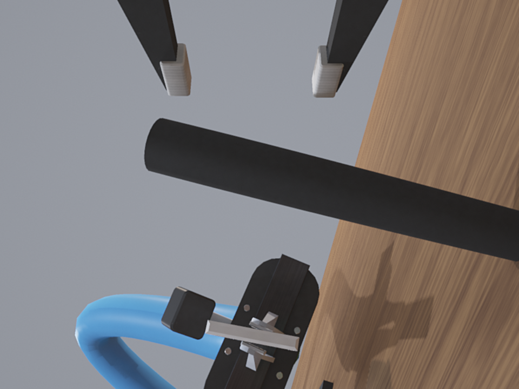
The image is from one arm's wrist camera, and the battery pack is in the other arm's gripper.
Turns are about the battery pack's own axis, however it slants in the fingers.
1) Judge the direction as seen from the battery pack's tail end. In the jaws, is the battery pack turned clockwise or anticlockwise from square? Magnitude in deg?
Clockwise, 13°

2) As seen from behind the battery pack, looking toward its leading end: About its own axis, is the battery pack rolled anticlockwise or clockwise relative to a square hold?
Clockwise

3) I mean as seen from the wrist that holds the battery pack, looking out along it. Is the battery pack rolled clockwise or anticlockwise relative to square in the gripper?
Clockwise

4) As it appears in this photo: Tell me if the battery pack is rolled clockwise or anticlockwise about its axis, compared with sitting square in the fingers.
Anticlockwise
